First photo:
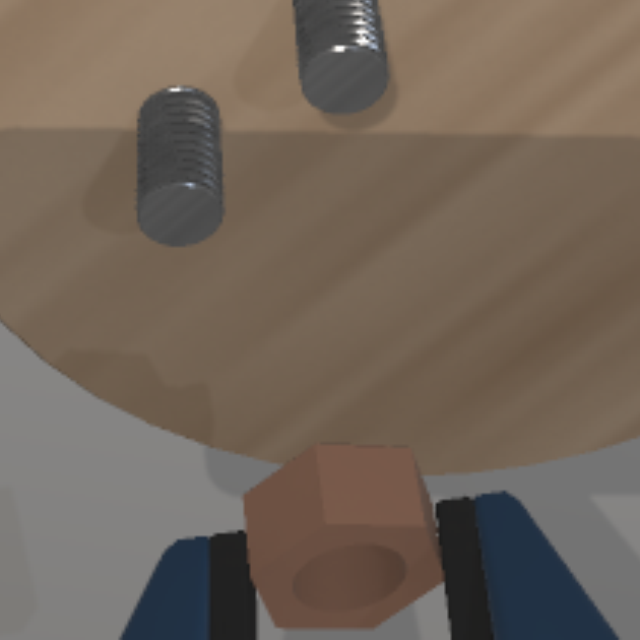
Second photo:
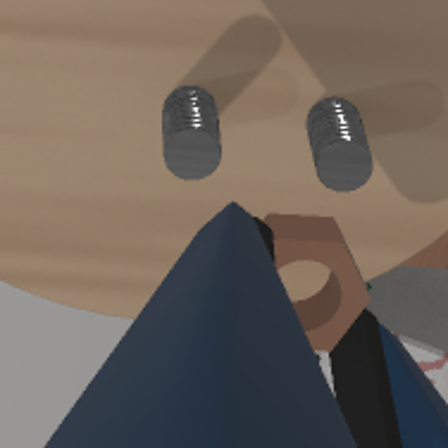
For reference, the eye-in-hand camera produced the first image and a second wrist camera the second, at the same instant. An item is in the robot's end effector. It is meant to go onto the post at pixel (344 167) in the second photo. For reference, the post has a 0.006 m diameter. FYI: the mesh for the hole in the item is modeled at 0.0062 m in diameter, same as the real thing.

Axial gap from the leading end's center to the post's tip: 25.6 mm
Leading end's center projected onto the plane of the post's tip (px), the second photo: [270, 124]
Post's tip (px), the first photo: [180, 216]
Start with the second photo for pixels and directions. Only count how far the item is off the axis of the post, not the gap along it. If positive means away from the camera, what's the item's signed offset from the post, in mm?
-6.3 mm
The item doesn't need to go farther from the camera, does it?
Yes, it does.
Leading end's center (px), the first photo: [338, 494]
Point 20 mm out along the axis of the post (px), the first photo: [183, 459]
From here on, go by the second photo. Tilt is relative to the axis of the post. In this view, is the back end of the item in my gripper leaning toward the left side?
No
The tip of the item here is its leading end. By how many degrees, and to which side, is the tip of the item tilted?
4° to the left
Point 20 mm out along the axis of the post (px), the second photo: [372, 278]
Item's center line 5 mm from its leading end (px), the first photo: [349, 576]
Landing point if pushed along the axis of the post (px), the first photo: [308, 177]
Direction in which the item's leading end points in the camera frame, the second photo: [-0.07, -0.21, 0.98]
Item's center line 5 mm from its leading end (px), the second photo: [303, 295]
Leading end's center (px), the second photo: [294, 266]
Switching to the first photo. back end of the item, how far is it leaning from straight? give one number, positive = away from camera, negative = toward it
+6°
